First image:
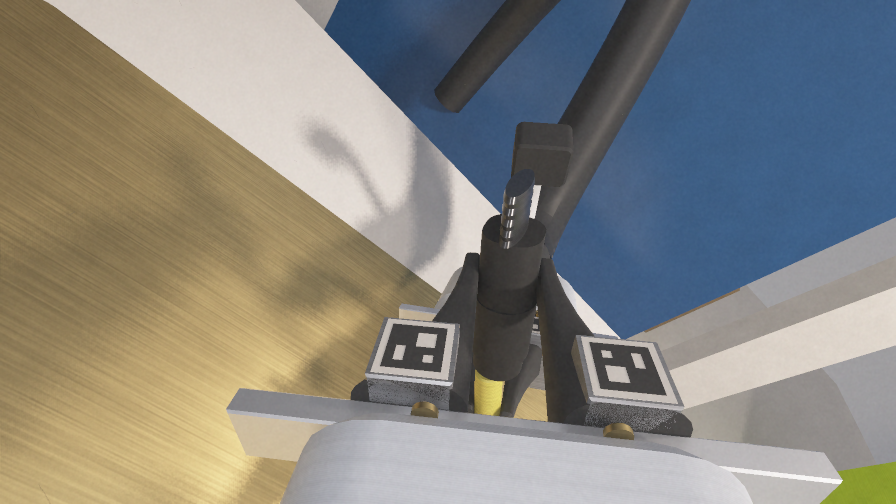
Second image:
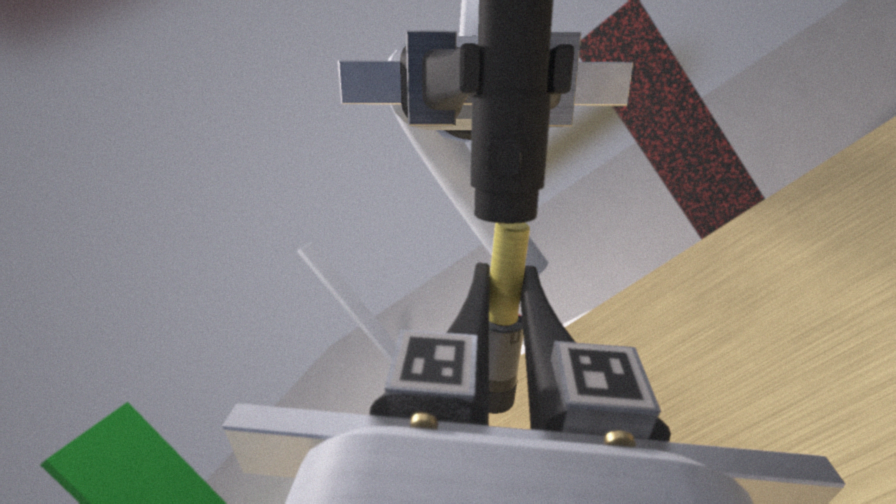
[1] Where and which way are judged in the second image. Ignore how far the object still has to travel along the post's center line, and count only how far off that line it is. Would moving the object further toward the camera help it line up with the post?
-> No
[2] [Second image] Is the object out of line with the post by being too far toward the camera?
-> Yes
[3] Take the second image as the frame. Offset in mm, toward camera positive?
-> 2.3 mm
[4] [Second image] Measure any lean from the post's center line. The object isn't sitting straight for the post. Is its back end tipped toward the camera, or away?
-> Away
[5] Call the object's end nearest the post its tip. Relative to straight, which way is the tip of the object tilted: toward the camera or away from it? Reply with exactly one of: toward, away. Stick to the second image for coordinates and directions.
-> toward
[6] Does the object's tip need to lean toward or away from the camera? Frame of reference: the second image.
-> It needs to lean away from the camera.
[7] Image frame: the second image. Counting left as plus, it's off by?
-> 2.5 mm
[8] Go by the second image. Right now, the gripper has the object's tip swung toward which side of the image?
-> Right
